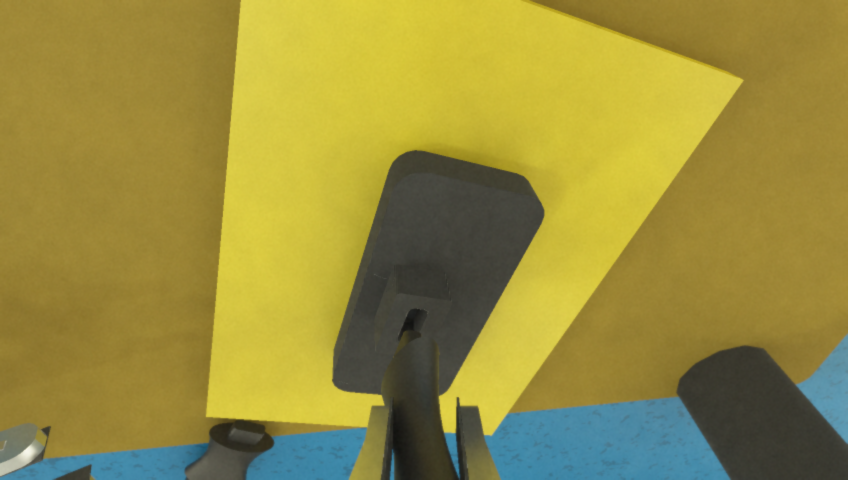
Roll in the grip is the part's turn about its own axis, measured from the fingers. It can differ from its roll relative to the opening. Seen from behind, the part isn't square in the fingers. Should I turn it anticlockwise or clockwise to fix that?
anticlockwise
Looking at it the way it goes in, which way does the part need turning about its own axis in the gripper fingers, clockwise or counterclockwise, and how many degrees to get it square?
18° counterclockwise
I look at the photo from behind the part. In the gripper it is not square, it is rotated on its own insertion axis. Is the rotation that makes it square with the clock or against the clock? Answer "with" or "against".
against
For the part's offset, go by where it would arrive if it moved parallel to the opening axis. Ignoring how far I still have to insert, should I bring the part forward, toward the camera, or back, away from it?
I should bring it back.
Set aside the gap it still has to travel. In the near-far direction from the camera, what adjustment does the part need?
Move it farther from the camera.
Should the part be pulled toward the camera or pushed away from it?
pushed
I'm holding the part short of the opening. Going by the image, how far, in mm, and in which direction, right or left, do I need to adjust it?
2.8 mm, right
